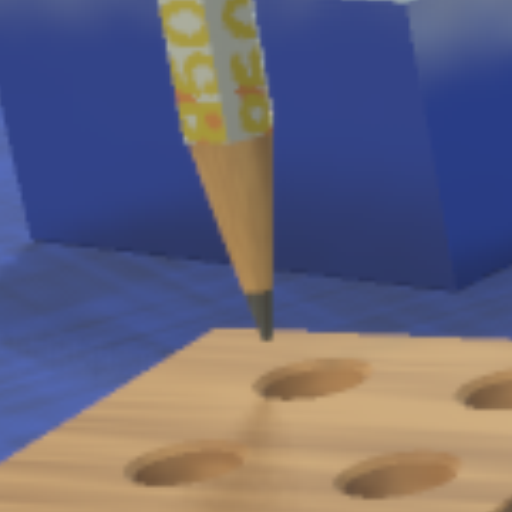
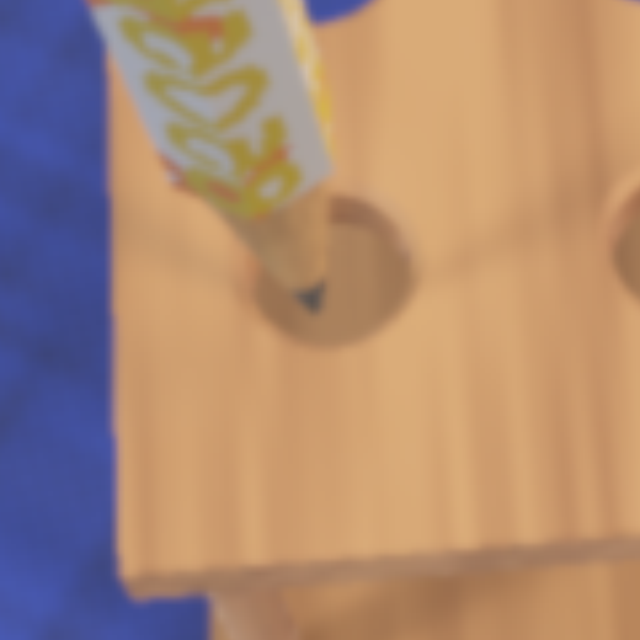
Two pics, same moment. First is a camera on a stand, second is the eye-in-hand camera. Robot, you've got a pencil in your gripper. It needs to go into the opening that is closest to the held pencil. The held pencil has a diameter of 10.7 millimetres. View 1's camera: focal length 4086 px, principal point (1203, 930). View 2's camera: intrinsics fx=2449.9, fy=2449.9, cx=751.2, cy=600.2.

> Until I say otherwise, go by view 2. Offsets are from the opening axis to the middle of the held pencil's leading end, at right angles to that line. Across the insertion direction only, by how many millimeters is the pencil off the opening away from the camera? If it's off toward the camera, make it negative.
-5 mm
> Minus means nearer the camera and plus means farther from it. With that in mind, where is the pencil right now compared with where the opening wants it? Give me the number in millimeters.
-5 mm
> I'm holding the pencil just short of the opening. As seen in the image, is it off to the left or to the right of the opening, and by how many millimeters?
To the left, 2 mm
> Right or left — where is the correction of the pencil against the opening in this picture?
Right
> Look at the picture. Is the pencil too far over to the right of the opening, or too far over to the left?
left
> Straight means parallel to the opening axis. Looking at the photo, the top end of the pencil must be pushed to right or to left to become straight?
right
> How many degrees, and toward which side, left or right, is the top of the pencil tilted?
2.6 degrees, left
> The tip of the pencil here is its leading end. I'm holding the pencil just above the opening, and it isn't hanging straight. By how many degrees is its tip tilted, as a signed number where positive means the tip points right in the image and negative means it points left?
2.6°
